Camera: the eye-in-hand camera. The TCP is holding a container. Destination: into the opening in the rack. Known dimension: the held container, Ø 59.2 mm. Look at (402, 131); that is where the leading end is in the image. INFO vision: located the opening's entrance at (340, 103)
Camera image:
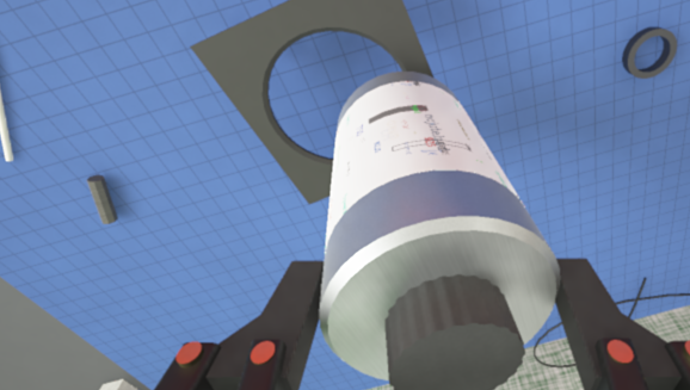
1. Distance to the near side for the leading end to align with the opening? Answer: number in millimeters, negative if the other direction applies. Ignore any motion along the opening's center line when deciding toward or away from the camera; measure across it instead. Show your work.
Leading end at (402, 131), opening at (340, 103)
Gap along the axis ≈ 11.6 mm
Pushed straight in, it lands at (401, 120)
Its miss has a component of 14.2 px to the far side
Scale that way ≈ 1.9 px/mm
Offset = 14.2 / 1.9 = 7.5 mm
=> 7.5
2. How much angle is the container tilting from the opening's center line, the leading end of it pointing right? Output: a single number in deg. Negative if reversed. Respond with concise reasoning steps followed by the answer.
Leading end at (402, 131)
50 mm back along its center line: (417, 196)
If it were straight, that would be at (410, 197)
The difference has a component of 6.9 px right
At about 2.83 px/mm, that's 6.9 / 2.83 = 2.4 mm
Its rear end leans asin(2.4 / 50) = 3° that way, so its leading end points left
=> -3
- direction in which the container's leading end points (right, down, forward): [-0.16, -0.50, 0.85]
